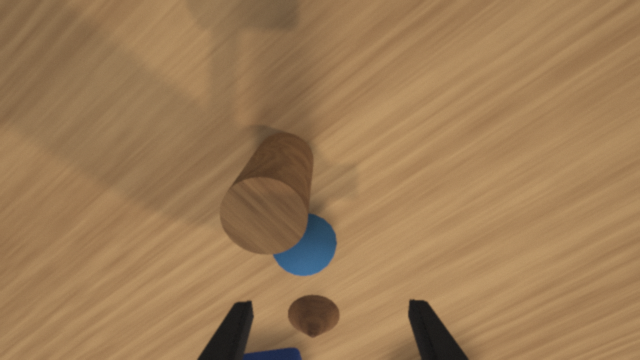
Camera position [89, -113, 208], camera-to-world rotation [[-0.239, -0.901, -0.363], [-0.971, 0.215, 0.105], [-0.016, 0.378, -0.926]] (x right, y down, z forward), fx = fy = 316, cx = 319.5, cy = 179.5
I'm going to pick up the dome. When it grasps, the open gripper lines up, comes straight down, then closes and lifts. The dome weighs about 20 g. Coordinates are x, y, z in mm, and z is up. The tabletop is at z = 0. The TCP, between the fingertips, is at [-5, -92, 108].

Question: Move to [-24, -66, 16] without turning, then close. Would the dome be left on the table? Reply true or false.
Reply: true
